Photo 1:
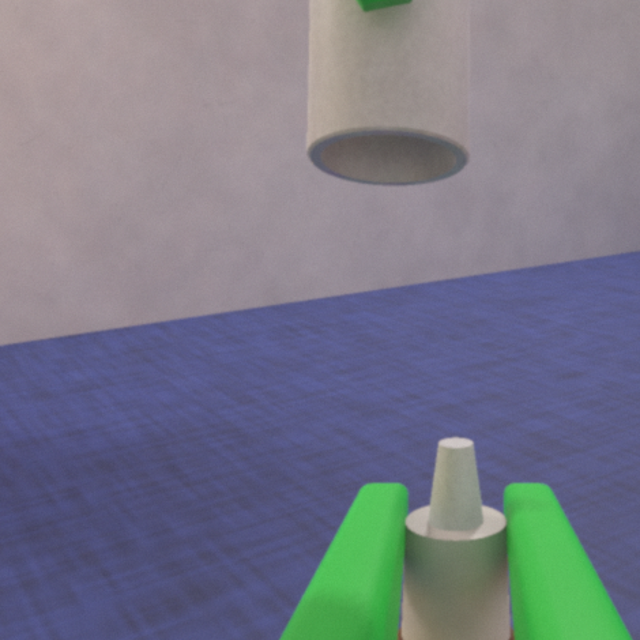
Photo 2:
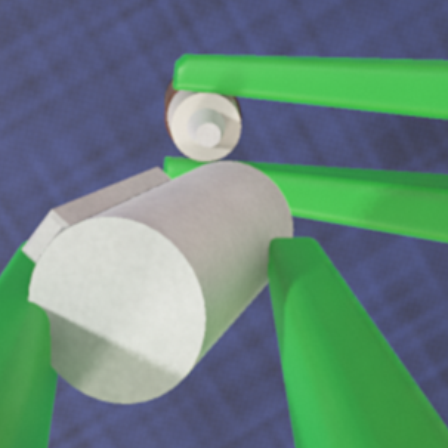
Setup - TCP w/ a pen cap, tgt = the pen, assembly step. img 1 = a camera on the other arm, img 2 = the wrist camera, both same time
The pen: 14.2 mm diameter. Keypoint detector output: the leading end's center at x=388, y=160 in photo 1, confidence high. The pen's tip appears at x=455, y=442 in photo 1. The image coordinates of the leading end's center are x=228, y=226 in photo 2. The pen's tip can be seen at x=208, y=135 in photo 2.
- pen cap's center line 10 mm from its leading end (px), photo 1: x=389, y=76
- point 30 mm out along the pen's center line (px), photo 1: x=455, y=197
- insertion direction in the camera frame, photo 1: [0.00, 0.98, 0.22]
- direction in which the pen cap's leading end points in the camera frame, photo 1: [0.00, 0.99, -0.11]
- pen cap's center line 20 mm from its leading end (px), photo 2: x=185, y=258
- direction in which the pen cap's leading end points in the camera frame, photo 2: [0.31, -0.07, 0.95]
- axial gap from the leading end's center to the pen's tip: 34.1 mm
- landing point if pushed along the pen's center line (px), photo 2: x=216, y=179
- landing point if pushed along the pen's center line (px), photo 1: x=393, y=448

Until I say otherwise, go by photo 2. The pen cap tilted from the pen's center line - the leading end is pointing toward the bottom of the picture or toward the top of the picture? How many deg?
2 degrees down

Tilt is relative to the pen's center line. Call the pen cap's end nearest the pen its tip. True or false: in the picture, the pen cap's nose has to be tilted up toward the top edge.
True

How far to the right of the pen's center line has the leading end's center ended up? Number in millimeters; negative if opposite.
1.4

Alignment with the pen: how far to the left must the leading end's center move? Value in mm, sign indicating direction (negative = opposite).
1.4

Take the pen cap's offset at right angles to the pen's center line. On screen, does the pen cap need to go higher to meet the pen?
Yes

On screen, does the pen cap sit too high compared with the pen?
No

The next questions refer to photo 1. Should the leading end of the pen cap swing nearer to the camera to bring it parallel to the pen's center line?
no

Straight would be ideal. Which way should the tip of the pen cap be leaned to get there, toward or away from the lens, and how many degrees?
Away from the lens, 19°
